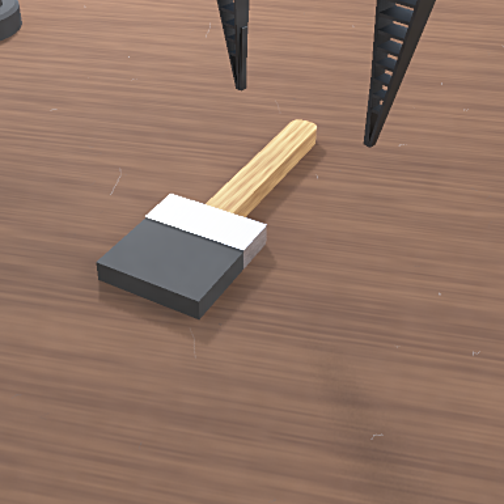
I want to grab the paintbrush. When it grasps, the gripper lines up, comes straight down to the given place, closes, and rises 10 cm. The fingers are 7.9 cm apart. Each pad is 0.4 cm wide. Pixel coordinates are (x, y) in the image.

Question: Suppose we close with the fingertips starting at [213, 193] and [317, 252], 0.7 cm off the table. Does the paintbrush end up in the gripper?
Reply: Yes
